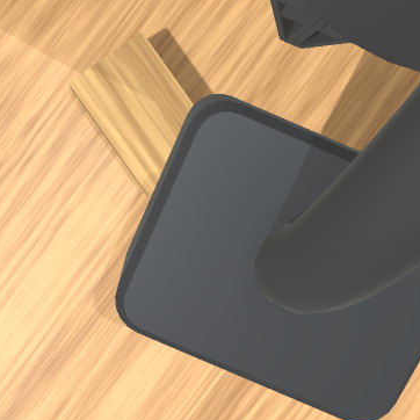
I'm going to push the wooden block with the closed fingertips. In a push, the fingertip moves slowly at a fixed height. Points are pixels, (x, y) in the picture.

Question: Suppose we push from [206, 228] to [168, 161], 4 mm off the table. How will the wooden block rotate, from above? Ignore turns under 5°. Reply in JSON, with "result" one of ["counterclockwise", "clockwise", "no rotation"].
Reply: {"result": "no rotation"}
